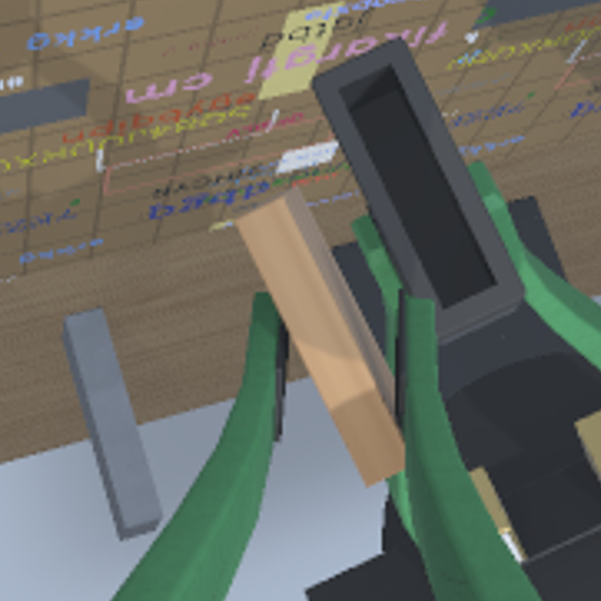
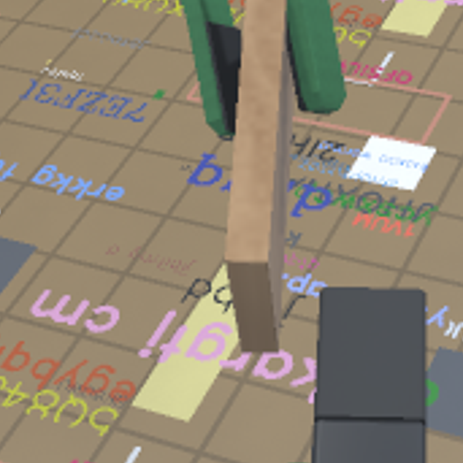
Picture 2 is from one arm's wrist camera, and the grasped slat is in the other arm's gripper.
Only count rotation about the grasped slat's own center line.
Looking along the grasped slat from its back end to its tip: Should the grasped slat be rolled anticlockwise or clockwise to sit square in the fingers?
clockwise
